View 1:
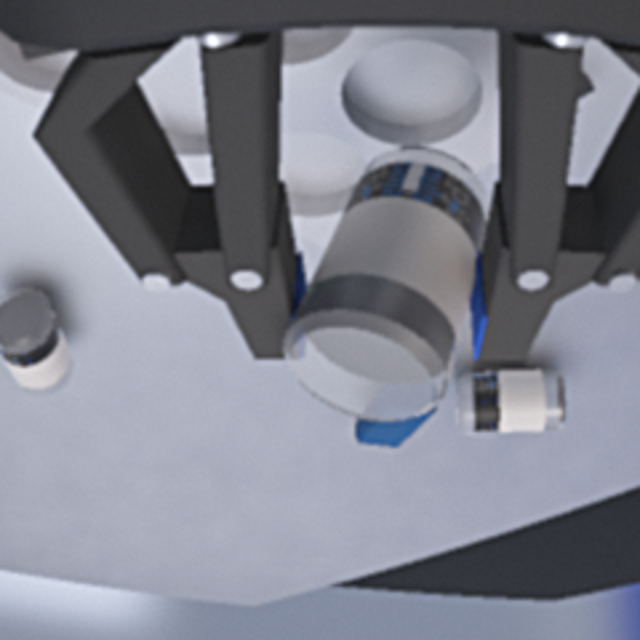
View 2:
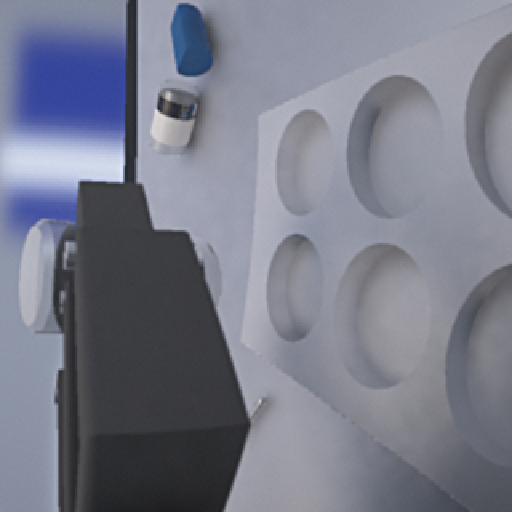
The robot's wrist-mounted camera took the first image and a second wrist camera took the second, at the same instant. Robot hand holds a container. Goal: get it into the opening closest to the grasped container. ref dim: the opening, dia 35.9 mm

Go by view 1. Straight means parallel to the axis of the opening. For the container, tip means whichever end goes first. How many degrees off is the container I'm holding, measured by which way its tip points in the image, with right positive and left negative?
14°
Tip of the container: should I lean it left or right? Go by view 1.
Left.
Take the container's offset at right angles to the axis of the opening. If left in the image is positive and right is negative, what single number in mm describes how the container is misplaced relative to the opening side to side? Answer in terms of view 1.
-2.1 mm
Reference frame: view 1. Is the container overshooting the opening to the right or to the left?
right
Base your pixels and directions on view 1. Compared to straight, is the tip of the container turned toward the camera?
No
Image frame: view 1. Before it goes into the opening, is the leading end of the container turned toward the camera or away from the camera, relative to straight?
away
